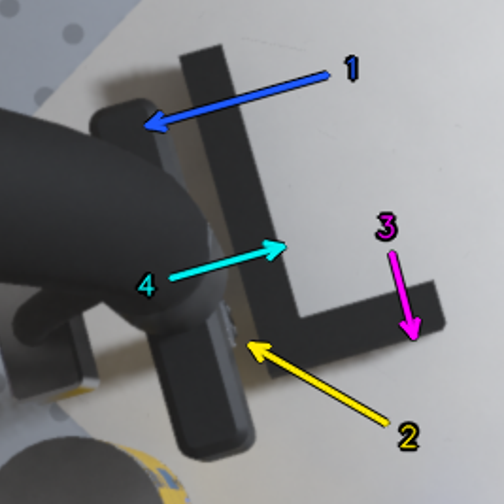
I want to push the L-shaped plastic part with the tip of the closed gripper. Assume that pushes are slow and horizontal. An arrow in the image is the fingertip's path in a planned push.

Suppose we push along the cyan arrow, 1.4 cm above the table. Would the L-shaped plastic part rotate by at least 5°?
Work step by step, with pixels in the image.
The push goes from [171, 277] to [282, 246].
In the image, it goes mostly right.
The center of mass is at [283, 245].
The push's line passes through the center of mass.
Pushing right, through the center of mass, slides it with almost no turn.
Answer: No.
